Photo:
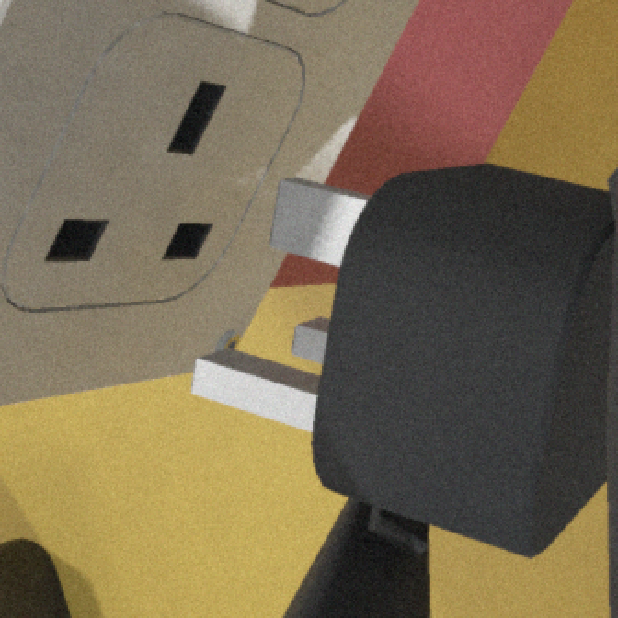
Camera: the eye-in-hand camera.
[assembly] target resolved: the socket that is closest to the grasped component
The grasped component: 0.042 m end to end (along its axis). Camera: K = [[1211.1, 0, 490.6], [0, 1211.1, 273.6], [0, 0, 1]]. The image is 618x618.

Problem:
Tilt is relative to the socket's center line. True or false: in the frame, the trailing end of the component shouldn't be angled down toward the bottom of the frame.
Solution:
False
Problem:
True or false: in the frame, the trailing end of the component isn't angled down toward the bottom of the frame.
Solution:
True
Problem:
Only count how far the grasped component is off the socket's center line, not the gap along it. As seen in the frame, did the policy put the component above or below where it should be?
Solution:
Below
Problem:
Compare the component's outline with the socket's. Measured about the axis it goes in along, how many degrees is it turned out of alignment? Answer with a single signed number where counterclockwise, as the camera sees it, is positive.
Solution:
+6 degrees
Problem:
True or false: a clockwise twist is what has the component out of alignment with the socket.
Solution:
False
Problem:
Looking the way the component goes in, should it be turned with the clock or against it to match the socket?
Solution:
With it
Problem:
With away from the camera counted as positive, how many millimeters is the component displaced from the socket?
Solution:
1.0 mm
